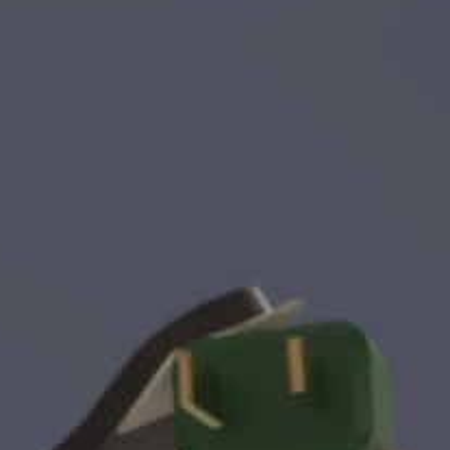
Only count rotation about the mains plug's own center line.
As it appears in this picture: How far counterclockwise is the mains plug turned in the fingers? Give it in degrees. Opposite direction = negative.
-27

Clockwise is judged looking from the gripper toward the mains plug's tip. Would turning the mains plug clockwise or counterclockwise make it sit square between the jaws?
clockwise

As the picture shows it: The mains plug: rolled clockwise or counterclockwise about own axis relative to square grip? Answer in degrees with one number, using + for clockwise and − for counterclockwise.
+27

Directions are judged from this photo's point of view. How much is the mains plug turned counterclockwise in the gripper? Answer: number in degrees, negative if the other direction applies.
-27
